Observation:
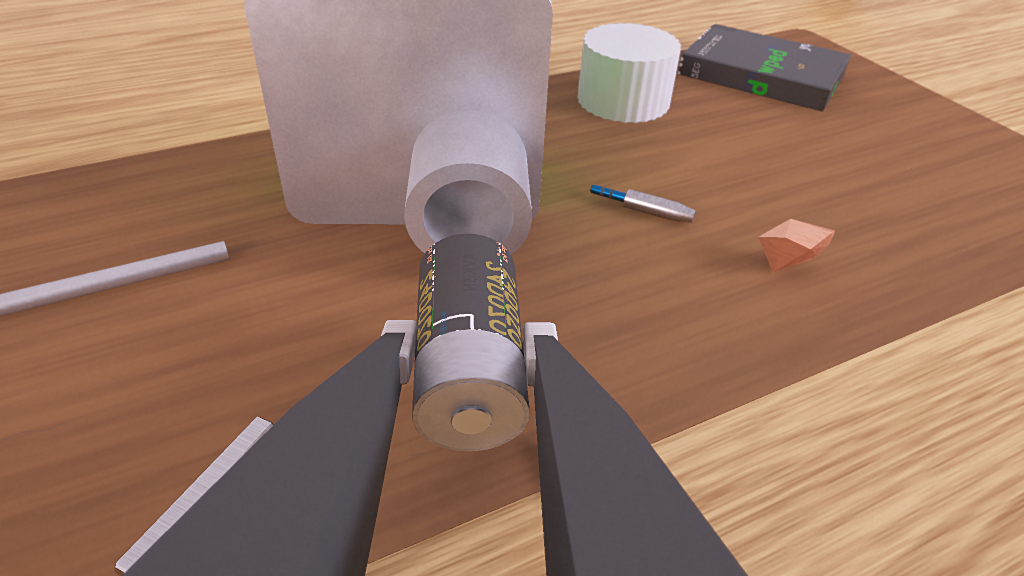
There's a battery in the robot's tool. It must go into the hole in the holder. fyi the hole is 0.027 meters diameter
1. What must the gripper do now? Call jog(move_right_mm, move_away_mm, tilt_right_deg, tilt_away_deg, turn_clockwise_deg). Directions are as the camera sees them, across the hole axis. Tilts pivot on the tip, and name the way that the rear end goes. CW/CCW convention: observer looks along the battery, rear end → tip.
jog(0.0, 0.5, -2, -1, 0)
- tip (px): (467, 270)
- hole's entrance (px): (468, 218)
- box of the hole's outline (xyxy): [423, 180, 513, 253]
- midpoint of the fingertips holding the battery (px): (470, 334)
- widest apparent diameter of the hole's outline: 90 px
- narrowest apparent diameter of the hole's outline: 74 px
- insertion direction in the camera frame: [-0.03, -0.66, 0.75]
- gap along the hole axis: 25.0 mm
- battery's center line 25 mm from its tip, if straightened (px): (465, 335)
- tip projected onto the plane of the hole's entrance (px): (468, 217)
